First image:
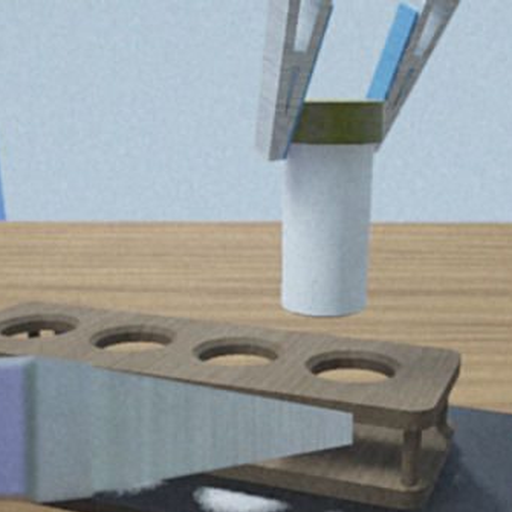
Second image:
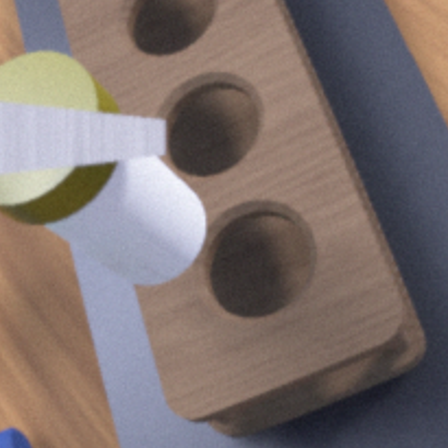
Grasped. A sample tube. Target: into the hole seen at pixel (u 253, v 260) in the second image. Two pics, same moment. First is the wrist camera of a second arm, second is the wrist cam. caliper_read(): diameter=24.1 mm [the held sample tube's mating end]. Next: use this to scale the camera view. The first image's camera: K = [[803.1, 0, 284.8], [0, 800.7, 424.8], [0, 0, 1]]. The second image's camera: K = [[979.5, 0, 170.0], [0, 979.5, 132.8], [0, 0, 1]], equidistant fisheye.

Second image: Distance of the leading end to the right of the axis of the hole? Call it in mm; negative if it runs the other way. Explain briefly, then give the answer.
Leading end at (155, 233), hole at (253, 260)
Gap along the axis ≈ 21.5 mm
Pushed straight in, it lands at (193, 263)
Its miss has a component of 60.7 px to the left
Scale that way ≈ 4.07 px/mm
Offset = 60.7 / 4.07 = 14.9 mm
So: -14.9
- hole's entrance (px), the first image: (353, 365)
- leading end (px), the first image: (324, 307)
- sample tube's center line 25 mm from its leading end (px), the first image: (326, 219)
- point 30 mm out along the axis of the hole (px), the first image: (357, 269)
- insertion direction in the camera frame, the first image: [-0.01, 0.92, 0.40]
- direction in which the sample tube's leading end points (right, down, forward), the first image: [-0.01, 0.92, 0.40]
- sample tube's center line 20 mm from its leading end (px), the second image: (114, 200)
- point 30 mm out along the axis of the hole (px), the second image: (205, 216)
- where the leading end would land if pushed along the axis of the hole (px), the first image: (322, 377)
